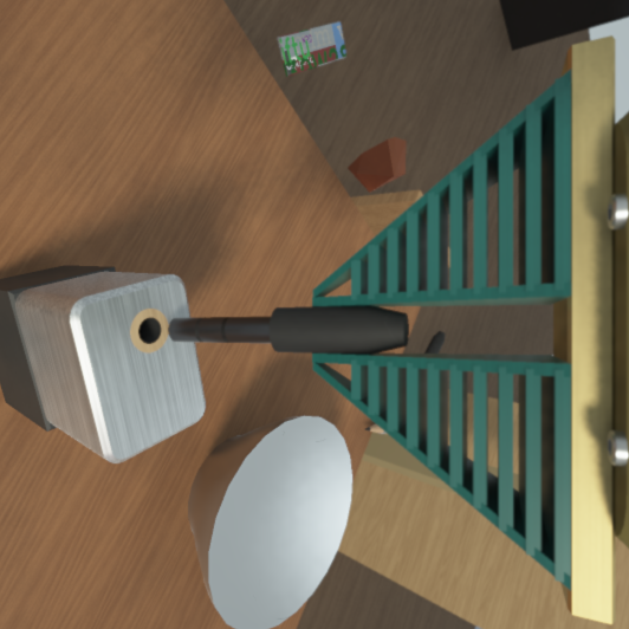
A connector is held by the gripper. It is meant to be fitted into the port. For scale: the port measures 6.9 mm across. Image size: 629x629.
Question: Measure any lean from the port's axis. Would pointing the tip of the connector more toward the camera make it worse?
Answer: Yes
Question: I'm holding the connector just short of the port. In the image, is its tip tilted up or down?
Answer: Down
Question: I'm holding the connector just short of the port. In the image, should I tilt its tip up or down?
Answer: Up
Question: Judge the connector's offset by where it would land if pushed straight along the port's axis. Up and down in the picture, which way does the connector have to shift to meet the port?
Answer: Down
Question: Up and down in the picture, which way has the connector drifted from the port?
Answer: Up
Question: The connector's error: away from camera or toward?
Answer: Away from the camera.
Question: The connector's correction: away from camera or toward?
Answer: Toward the camera.
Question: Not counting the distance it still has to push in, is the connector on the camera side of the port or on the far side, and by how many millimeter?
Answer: On the far side, 5.2 mm.
